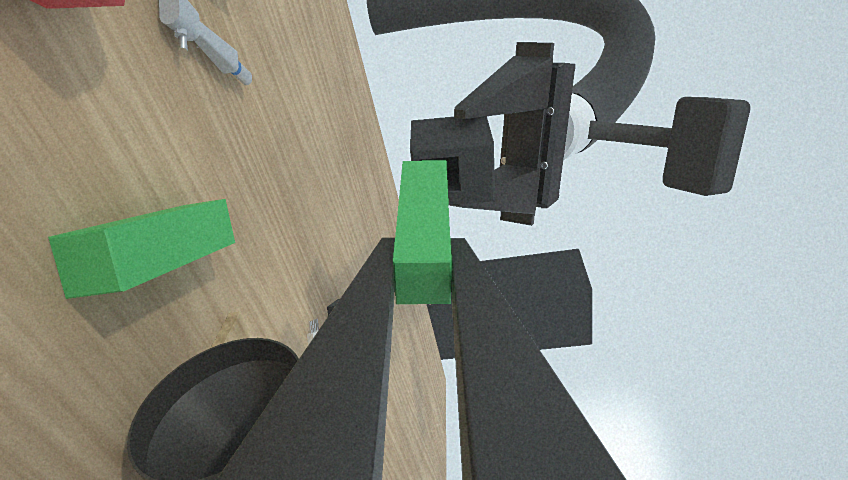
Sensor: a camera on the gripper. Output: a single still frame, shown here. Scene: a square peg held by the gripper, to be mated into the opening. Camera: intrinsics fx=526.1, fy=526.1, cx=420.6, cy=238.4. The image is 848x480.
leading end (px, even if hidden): [424, 179]
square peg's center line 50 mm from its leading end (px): [423, 255]
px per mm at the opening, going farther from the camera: 2.0
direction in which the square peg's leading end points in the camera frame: [0.01, -0.57, 0.82]
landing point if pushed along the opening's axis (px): [424, 150]

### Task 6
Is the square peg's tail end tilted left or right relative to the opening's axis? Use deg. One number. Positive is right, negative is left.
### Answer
-1

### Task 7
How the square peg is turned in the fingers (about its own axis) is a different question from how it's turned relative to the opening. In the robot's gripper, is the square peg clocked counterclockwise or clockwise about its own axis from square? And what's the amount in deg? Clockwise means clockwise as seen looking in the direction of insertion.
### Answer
counterclockwise, 1 degree

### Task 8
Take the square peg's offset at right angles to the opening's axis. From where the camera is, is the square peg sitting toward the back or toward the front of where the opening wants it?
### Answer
front

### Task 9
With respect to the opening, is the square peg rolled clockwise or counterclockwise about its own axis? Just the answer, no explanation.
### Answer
clockwise

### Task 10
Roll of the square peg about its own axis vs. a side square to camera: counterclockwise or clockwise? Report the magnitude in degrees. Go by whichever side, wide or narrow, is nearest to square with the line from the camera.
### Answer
counterclockwise, 2 degrees
